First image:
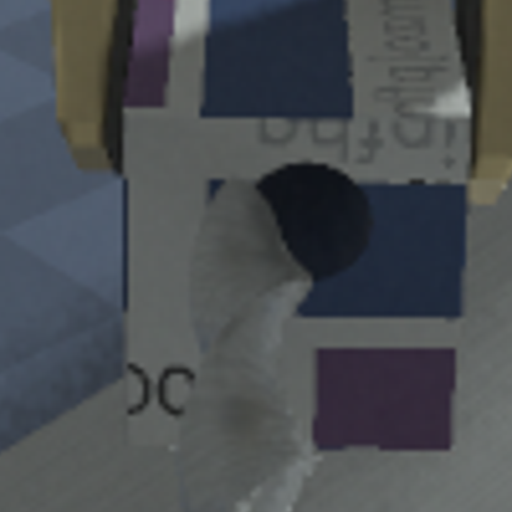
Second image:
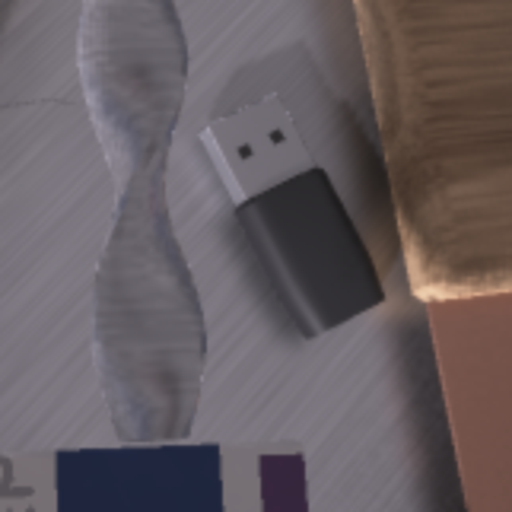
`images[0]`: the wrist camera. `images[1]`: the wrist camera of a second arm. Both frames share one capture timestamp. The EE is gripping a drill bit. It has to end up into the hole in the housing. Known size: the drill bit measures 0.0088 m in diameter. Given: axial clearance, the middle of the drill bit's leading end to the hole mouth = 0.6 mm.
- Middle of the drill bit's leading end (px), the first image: (251, 227)
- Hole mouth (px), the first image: (306, 222)
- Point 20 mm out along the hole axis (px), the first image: (310, 361)
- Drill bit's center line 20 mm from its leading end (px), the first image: (249, 367)
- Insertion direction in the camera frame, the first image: [0.03, -0.34, 0.94]
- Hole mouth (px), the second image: (99, 450)
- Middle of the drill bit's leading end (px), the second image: (153, 440)
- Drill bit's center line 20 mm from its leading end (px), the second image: (139, 176)
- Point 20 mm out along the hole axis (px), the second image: (88, 185)
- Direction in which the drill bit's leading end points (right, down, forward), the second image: [0.04, 0.96, -0.27]
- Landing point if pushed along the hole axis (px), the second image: (154, 448)
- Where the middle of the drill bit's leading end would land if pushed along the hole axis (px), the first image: (251, 224)

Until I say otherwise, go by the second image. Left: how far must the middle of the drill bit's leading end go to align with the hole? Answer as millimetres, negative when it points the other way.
4

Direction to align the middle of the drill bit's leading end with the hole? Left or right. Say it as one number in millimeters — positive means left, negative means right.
4
